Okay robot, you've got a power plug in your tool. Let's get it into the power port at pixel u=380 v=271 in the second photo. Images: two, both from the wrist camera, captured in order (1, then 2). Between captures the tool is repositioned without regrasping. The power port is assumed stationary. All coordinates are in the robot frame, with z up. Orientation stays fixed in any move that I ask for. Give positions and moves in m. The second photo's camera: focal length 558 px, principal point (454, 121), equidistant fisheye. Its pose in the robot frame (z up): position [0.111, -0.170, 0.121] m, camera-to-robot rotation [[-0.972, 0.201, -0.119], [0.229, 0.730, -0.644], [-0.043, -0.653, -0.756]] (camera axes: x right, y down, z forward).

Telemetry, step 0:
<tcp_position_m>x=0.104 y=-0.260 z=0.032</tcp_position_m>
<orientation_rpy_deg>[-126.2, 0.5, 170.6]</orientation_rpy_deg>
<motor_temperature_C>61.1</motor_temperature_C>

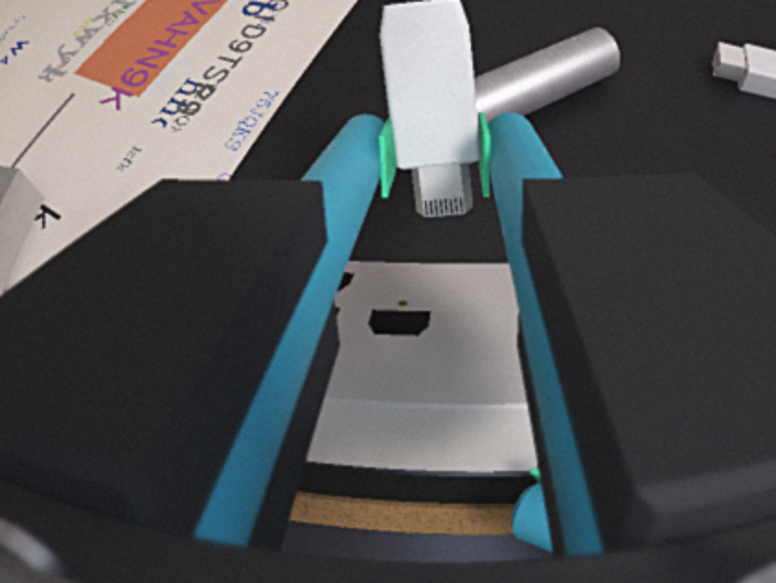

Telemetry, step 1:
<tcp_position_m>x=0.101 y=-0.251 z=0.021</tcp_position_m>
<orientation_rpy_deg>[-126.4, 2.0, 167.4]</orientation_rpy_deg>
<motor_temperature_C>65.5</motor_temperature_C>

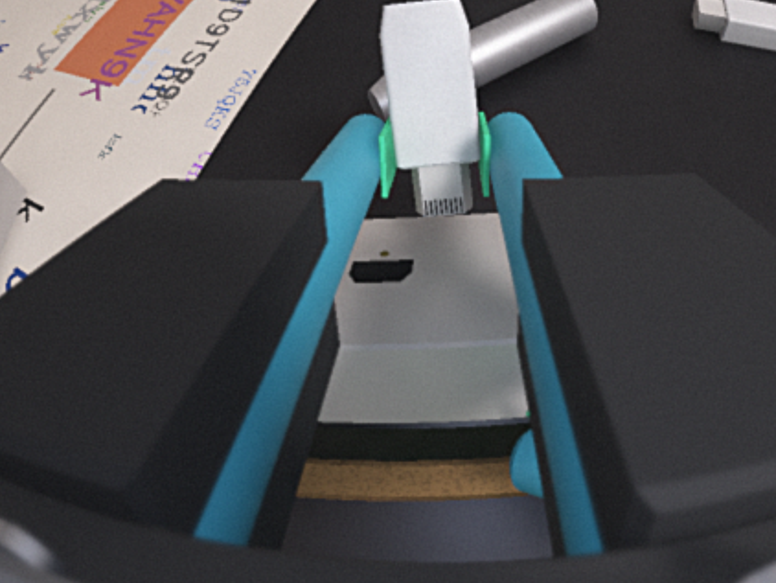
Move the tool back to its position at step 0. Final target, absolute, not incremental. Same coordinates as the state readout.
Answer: x=0.104 y=-0.260 z=0.032
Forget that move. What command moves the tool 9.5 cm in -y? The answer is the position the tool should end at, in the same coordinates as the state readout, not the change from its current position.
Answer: x=0.101 y=-0.346 z=0.021
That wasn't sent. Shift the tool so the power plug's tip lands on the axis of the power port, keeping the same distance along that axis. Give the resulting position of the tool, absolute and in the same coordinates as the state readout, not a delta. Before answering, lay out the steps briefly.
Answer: Now at x=0.101 y=-0.251 z=0.021
Move by x=0.016 y=0.011 z=0.010
x: 0.101 + 0.016 = 0.117
y: -0.251 + 0.011 = -0.240
z: 0.021 + 0.010 = 0.031
Final answer: x=0.117 y=-0.240 z=0.031
